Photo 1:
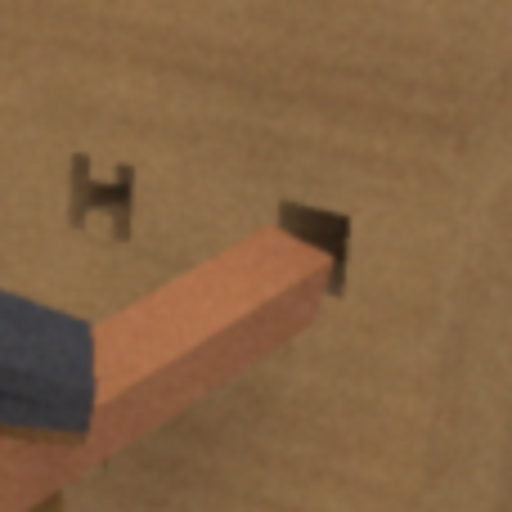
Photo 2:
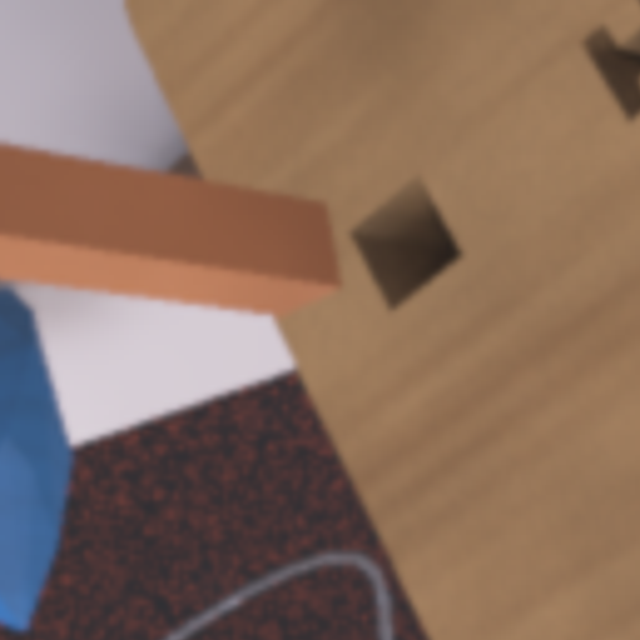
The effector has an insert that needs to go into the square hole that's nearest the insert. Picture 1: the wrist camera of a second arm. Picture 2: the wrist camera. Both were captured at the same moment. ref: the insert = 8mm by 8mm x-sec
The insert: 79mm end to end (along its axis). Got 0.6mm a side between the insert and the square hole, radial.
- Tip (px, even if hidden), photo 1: [293, 273]
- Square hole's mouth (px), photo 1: [311, 249]
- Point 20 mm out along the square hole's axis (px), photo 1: [201, 282]
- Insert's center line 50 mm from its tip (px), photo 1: [33, 434]
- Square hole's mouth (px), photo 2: [404, 243]
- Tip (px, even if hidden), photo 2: [307, 261]
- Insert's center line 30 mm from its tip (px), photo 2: [41, 218]
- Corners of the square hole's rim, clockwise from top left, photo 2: [348, 232], [419, 174], [463, 255], [390, 312]
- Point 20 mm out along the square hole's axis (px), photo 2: [270, 219]
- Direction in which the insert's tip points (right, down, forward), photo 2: [0.80, 0.11, 0.59]
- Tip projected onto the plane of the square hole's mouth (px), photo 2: [371, 271]
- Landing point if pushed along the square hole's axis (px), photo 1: [345, 257]
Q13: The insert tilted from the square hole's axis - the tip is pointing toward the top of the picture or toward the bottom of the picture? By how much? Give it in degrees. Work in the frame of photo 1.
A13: Up, 8 degrees
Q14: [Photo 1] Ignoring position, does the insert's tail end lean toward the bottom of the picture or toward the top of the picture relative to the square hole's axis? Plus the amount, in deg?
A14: Down, 8 degrees
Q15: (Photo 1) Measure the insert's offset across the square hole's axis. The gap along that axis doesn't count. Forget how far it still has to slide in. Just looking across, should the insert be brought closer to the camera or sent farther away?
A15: farther away
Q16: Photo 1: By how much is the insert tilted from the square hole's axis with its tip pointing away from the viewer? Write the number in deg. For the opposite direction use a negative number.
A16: 3
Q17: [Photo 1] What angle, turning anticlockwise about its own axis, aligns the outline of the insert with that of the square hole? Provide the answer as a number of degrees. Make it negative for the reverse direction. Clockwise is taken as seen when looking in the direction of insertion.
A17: 16
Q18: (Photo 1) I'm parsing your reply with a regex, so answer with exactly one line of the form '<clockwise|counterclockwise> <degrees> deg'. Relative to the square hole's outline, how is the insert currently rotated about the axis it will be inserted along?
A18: clockwise 16 deg
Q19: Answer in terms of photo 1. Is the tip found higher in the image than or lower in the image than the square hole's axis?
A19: Lower
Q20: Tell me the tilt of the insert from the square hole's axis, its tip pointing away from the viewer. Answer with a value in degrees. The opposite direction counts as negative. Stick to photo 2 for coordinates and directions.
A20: -9
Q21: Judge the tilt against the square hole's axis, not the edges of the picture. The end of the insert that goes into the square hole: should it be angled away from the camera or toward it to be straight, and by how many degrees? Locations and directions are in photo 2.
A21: Away from the camera, 9°
